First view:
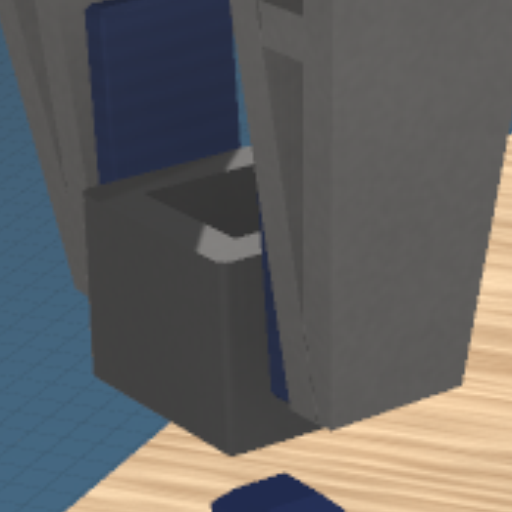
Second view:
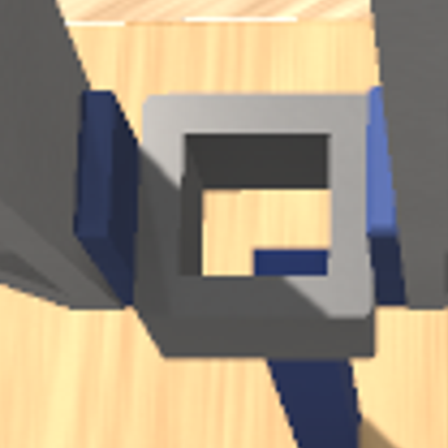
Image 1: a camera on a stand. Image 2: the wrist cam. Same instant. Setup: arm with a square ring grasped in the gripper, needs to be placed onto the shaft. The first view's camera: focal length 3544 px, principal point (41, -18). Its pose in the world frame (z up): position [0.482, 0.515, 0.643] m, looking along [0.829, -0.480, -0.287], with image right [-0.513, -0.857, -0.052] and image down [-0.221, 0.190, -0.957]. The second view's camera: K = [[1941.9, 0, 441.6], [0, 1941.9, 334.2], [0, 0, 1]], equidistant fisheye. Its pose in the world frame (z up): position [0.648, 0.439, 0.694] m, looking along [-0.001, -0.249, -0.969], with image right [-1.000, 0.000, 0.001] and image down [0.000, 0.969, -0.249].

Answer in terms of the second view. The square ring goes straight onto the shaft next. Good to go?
Yes. It's lined up and straight, so guide it straight on.
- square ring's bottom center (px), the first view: (264, 384)
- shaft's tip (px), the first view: (277, 490)
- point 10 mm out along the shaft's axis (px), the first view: (272, 350)
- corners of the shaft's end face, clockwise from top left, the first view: (234, 488), (285, 472), (320, 493), (269, 509)
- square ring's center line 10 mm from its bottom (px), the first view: (259, 242)
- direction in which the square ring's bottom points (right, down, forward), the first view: [0.06, 0.96, 0.29]
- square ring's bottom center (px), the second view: (270, 255)
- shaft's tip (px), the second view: (289, 280)
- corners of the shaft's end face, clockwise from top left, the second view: (265, 256), (315, 256), (314, 305), (263, 305)
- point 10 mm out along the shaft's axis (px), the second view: (279, 244)
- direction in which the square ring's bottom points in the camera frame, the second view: [0.00, 0.24, 0.97]
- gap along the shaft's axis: 7 mm
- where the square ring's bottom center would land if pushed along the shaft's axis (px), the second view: (277, 281)
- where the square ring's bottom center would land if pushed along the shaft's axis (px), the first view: (268, 485)
